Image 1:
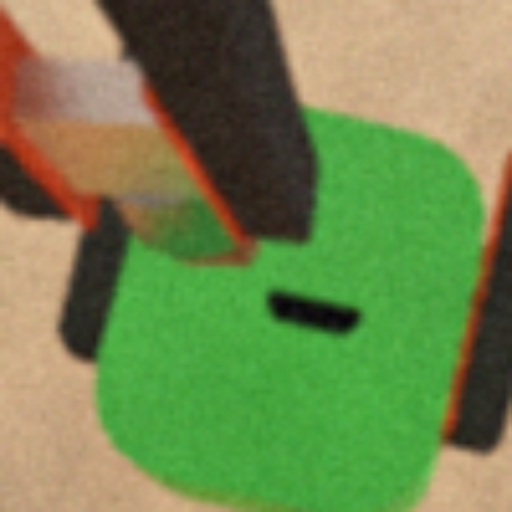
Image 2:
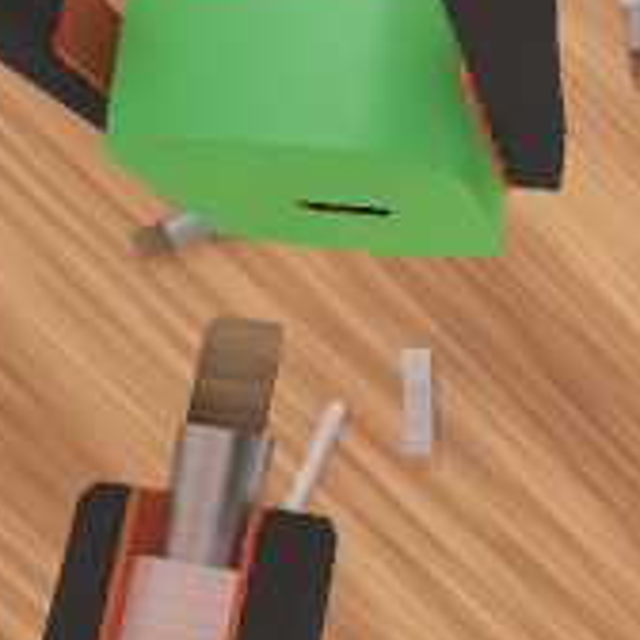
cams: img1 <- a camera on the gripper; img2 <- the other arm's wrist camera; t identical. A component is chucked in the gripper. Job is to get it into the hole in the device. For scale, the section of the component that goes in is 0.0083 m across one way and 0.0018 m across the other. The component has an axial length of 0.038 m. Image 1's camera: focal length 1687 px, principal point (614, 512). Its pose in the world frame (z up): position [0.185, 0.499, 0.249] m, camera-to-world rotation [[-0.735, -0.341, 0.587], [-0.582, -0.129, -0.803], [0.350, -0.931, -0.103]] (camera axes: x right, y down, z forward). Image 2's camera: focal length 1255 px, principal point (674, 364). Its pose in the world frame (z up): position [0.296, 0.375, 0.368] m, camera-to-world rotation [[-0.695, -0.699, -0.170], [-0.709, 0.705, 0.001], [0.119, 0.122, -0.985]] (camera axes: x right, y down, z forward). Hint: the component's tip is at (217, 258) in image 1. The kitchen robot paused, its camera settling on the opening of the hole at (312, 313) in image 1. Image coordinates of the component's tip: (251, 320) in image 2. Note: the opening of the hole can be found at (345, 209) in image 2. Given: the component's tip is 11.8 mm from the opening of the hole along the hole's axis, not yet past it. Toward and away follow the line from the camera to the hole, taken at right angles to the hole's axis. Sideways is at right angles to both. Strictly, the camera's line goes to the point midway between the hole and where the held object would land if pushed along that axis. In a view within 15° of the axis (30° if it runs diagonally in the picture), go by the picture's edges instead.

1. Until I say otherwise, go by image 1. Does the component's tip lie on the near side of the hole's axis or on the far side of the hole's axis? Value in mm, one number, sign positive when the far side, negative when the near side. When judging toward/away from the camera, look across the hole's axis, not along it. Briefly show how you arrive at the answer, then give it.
Image 1: leading end at (217, 258), hole at (312, 313)
Image 2: leading end at (251, 320), hole at (345, 209)
Let g be the gap along the axis, d the offset away from image 1's camera, and s the offset to the right in image 1
s ≈ -6.1 mm
In image 1 it looks 7.1 mm out along the axis: 0.25 g + 0.97 d + 0.07 s = 7.1
In image 2 it looks 11.9 mm out along the axis: 0.97 g - 0.14 d - 0.18 s = 11.9
Solving: g = 11.8 mm, d = 4.7 mm
Answer: 4.7
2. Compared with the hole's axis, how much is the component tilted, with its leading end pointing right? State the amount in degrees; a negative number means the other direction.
3
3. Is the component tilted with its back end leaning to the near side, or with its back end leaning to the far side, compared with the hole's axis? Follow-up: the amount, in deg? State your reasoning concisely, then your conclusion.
If it were straight, the component would be seen about 17° from end-on
It's seen about 20° from end-on
Its back end leans 20 - 17 = 3° to the far side, so its leading end points to the near side
Answer: Far side, 3 degrees
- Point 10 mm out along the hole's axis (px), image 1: (303, 287)
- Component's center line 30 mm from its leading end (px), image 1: (130, 136)
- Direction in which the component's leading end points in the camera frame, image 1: [-0.03, 0.14, 0.99]
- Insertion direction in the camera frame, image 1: [-0.10, 0.12, 0.99]
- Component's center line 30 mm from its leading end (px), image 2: (186, 632)
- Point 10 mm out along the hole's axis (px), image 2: (333, 309)
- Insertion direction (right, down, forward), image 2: [0.08, -0.99, 0.14]
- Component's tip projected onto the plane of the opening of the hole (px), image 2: (266, 201)
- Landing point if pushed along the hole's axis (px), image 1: (234, 292)
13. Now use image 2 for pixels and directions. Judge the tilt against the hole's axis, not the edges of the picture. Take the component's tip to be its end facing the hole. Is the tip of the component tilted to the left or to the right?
The tip is tilted to the right.
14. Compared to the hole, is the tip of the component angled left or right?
Right.
